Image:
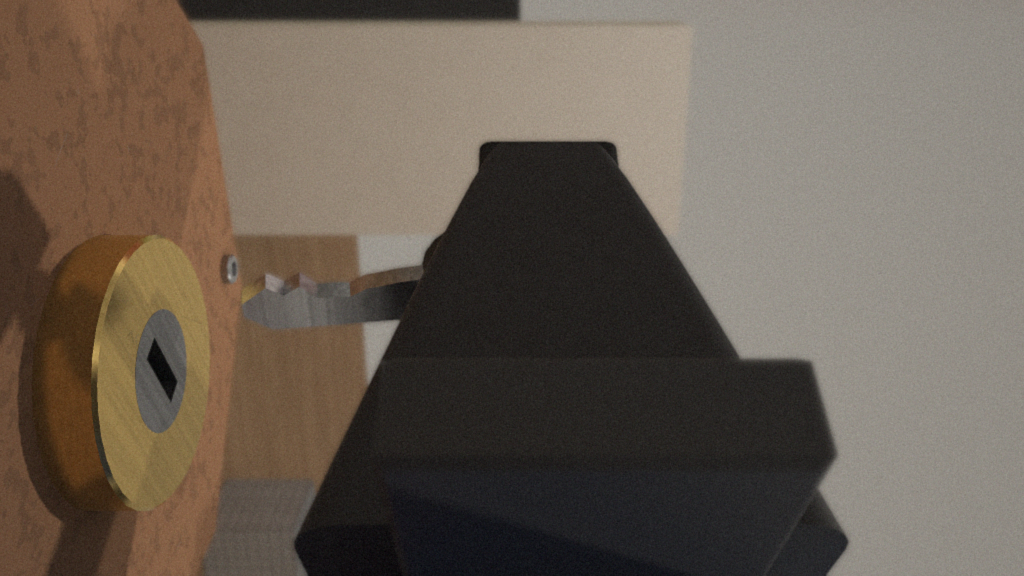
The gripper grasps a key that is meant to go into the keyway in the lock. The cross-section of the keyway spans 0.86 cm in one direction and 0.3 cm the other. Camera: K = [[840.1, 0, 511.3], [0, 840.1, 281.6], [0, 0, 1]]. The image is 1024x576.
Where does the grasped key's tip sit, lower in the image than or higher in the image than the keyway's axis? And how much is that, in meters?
0.008 m higher
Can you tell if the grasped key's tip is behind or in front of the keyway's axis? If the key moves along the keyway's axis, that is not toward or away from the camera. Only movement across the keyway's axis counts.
behind
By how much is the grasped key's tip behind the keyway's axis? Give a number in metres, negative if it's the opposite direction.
0.004
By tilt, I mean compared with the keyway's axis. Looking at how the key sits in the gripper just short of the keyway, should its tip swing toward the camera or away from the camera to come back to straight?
Its tip should swing 11° away from the camera.
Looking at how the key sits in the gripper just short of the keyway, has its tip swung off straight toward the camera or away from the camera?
Its tip has swung 11° toward the camera.
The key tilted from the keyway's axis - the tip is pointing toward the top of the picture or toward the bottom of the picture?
down
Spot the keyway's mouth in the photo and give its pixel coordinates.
[162, 370]
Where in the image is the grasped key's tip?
[243, 303]
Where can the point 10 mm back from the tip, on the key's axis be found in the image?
[329, 297]
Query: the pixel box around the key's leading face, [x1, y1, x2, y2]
[241, 289, 244, 317]
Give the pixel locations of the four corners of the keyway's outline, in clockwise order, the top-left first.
[153, 337], [177, 381], [170, 402], [146, 359]
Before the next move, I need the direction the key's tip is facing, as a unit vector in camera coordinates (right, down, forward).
[-0.98, 0.07, -0.19]
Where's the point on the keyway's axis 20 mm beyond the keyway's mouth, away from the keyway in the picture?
[339, 370]
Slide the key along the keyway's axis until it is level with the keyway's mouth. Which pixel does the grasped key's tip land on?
[178, 303]
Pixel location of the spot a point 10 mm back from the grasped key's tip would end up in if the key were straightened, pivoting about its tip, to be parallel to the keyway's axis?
[327, 303]
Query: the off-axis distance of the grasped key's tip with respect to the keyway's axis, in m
0.009
